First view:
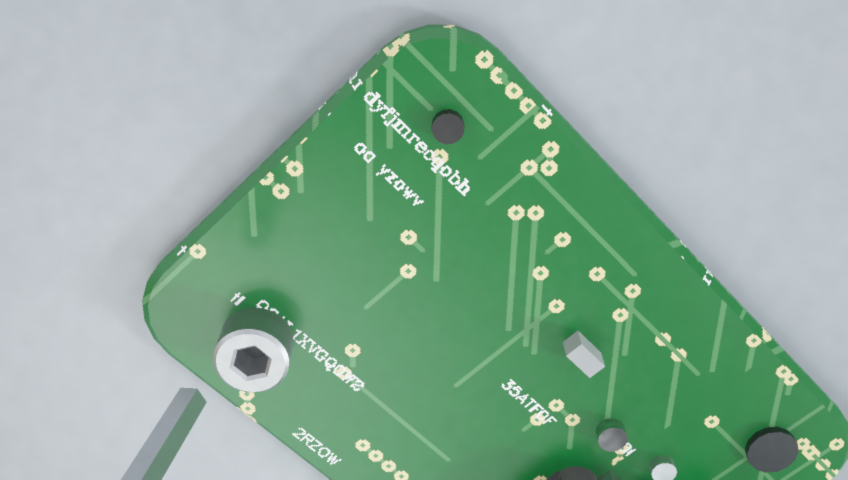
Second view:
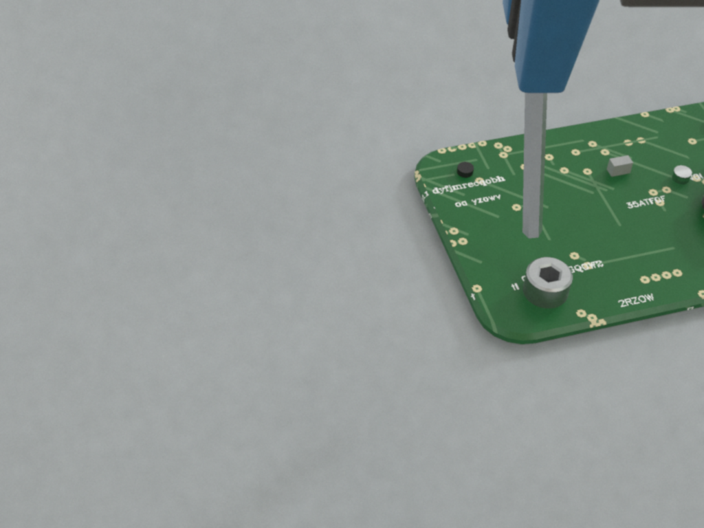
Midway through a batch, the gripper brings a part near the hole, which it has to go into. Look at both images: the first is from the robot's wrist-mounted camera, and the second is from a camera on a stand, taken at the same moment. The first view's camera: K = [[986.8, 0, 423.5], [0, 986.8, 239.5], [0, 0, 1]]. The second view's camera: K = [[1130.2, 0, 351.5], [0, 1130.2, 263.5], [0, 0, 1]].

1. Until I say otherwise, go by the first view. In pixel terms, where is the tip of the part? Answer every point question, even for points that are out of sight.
[190, 400]

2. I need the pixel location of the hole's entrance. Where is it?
[250, 363]

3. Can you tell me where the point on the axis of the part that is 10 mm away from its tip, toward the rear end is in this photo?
[155, 458]

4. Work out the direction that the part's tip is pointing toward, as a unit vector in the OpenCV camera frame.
[0.09, -0.36, 0.93]

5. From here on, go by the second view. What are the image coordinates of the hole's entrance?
[549, 272]

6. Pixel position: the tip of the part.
[532, 232]

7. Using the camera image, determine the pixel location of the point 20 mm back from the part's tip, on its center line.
[534, 148]

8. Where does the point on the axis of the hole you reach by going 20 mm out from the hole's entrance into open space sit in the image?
[568, 193]

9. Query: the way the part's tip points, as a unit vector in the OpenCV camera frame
[0.10, 0.63, 0.77]

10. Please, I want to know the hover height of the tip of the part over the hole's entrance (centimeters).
1.20 cm

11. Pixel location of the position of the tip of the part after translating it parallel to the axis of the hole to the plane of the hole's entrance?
[522, 278]

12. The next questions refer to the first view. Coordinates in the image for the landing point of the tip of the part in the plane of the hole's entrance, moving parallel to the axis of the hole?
[213, 333]

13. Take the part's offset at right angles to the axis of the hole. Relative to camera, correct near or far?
Far

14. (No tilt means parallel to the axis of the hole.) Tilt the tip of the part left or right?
Left

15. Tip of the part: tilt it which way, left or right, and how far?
7.0° to the left

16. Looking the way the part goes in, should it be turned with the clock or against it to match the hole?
Against it

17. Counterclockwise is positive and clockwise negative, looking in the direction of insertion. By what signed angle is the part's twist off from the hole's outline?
-14.4°

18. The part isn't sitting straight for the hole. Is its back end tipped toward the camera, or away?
Toward

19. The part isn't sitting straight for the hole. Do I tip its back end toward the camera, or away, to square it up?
Away

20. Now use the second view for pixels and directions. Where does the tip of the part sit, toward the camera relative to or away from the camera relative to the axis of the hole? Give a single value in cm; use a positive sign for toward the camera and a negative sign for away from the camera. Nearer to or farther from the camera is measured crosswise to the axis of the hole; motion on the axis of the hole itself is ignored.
+0.27

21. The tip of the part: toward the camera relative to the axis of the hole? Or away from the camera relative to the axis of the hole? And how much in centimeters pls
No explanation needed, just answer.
Toward, 0.27 cm
